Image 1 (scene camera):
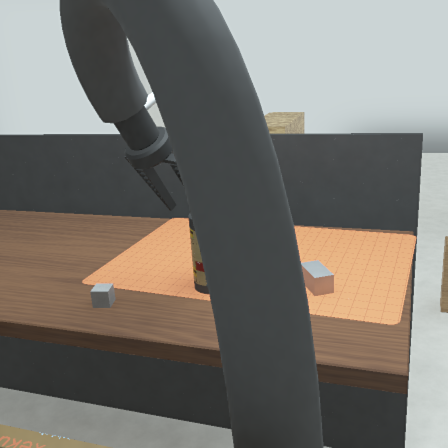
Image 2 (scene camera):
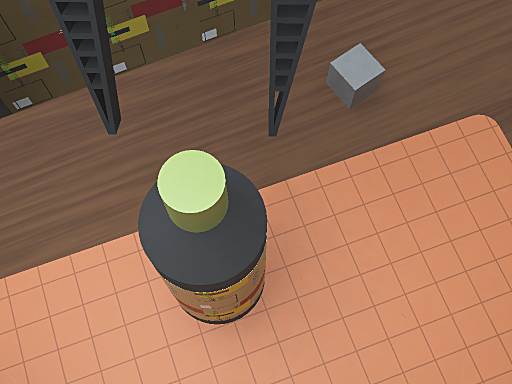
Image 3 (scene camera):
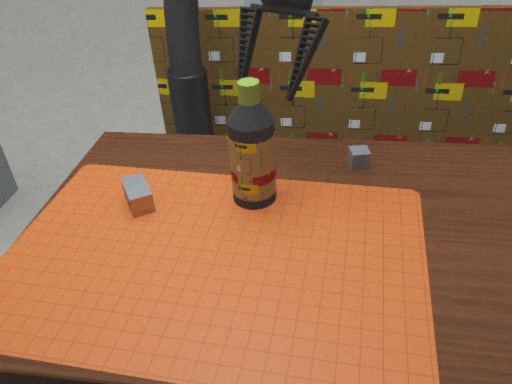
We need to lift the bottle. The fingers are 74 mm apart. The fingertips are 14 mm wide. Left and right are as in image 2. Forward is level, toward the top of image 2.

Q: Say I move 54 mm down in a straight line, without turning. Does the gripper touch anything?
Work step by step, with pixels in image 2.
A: Path of the gripper's tip: (193, 127) to (202, 170)
Height above the table: 143 mm to 89 mm
Nothing is in the way.
Answer: No.
